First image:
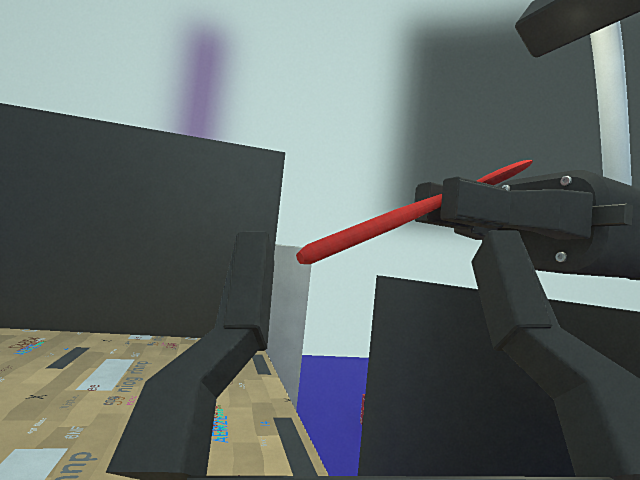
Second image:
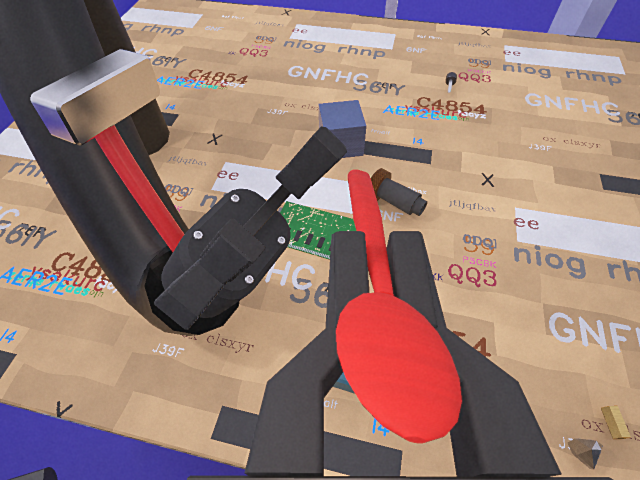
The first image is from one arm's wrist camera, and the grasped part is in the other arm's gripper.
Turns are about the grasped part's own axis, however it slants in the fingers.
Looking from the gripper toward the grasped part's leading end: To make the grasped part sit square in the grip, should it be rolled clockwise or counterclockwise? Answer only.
counterclockwise

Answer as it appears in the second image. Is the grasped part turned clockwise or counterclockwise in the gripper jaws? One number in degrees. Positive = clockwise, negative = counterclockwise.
16

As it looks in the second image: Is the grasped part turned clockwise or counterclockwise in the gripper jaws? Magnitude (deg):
16 deg clockwise

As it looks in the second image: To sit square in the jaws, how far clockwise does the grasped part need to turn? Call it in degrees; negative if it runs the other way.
-16
